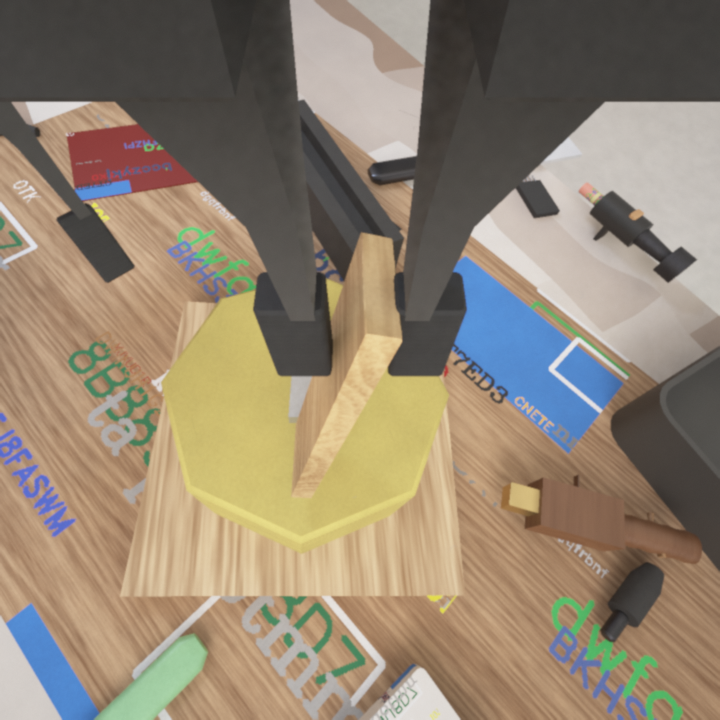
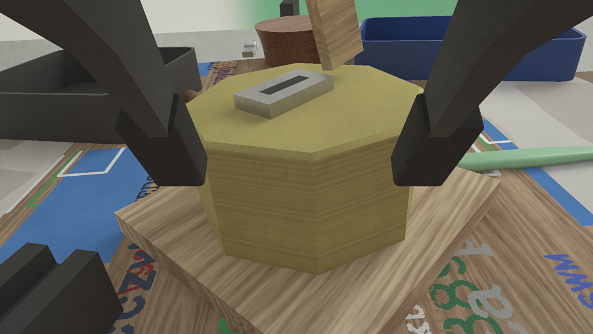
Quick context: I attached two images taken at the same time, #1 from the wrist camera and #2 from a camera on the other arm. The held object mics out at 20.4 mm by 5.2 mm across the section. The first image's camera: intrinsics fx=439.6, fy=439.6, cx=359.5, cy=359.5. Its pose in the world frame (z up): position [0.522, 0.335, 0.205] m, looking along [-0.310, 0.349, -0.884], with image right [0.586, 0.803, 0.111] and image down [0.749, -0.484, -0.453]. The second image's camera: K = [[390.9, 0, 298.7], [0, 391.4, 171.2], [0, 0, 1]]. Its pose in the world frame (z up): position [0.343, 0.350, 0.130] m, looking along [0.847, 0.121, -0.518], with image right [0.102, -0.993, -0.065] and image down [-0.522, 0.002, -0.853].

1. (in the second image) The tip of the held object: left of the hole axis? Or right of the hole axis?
Right

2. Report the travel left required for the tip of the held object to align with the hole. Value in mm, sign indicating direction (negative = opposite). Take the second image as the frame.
22.1

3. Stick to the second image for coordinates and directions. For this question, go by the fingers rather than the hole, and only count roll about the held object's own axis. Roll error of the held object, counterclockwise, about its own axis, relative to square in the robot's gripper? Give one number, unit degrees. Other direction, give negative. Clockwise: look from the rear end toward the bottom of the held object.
1

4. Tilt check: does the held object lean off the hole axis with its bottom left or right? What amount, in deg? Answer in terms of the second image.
Right, 12°

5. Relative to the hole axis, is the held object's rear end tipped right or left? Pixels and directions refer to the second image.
Left

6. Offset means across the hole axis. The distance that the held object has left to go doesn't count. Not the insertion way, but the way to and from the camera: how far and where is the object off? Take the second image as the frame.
19.6 mm too far from the camera

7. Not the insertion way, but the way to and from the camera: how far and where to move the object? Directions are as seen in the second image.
19.6 mm closer to the camera

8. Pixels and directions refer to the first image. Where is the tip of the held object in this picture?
(303, 459)

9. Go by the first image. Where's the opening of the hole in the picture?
(321, 366)

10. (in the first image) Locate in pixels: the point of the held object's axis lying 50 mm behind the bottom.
(348, 355)

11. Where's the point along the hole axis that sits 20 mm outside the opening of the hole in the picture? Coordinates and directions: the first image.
(324, 333)

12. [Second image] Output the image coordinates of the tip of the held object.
(343, 60)

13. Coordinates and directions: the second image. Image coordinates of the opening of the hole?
(285, 84)

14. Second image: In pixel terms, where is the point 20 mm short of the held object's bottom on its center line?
(332, 7)

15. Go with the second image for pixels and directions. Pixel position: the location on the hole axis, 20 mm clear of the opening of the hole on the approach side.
(279, 25)

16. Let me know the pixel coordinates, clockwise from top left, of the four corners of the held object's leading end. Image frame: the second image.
(322, 70), (353, 50), (363, 50), (333, 70)

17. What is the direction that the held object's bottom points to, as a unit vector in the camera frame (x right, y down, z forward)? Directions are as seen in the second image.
[0.27, 0.83, 0.50]

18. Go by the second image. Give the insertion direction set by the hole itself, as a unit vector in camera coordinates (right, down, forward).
[0.06, 0.85, 0.52]

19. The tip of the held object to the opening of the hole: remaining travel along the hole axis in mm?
1.8 mm

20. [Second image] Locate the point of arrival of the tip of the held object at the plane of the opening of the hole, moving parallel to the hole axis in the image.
(343, 64)

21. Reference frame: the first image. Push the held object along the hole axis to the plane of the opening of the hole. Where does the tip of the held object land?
(303, 461)
